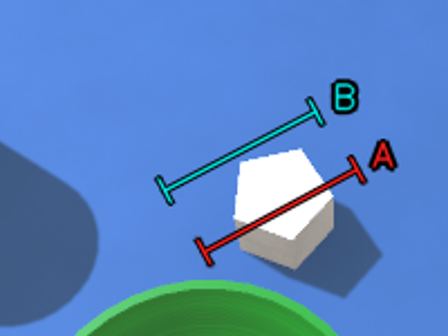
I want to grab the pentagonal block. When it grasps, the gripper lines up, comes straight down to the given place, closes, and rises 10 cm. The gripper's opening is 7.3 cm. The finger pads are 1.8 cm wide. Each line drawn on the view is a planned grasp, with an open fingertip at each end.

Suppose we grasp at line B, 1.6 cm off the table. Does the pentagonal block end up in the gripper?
No.
